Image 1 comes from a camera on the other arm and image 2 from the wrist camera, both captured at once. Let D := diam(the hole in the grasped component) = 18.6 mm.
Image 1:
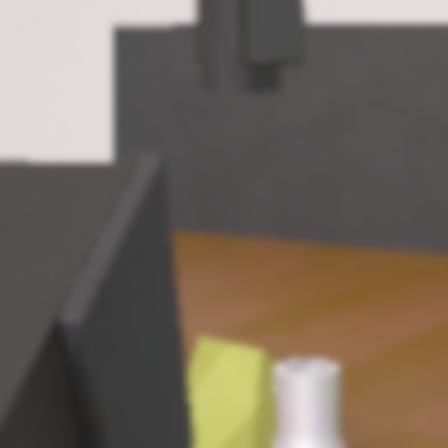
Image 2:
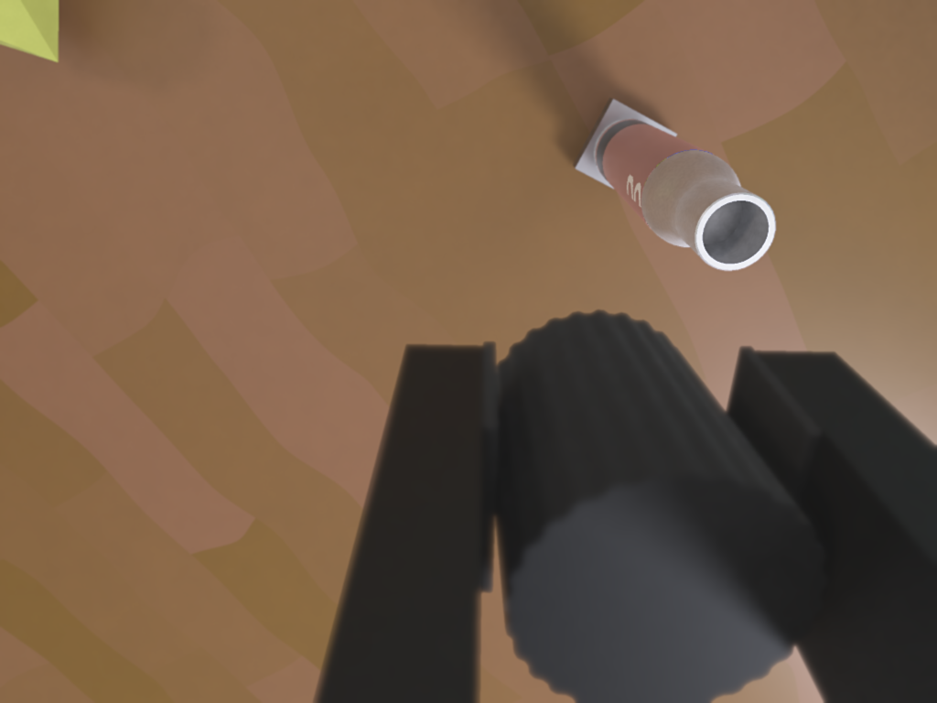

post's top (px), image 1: (307, 367)
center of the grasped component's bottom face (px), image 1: (240, 89)
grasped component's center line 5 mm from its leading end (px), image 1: (240, 72)
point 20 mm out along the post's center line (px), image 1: (307, 292)
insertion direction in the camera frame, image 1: [-0.01, 0.99, 0.10]
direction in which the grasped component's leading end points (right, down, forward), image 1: [-0.04, 0.99, 0.15]
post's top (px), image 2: (735, 232)
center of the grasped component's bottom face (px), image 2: (587, 405)
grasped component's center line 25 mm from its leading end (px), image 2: (650, 569)
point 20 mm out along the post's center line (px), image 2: (773, 261)
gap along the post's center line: 71.4 mm
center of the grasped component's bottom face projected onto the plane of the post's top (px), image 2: (540, 237)
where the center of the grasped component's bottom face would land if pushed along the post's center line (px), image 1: (242, 337)
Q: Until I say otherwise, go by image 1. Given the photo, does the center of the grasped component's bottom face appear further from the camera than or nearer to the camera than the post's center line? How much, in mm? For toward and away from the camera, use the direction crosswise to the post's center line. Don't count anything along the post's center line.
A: further, 36.7 mm
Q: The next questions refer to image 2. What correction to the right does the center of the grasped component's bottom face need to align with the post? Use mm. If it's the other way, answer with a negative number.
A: 40.8
